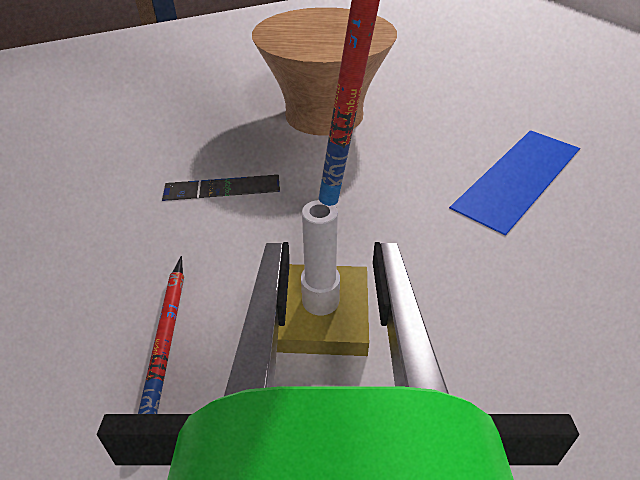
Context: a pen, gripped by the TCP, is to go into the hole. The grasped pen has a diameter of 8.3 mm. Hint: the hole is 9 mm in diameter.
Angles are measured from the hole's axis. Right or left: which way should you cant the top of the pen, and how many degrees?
Left, 8 degrees

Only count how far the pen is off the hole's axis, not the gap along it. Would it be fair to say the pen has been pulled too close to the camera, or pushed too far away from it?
pulled

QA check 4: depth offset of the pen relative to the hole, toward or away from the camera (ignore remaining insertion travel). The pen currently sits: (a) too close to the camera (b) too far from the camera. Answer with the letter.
a

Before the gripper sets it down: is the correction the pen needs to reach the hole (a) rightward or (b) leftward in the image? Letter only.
b
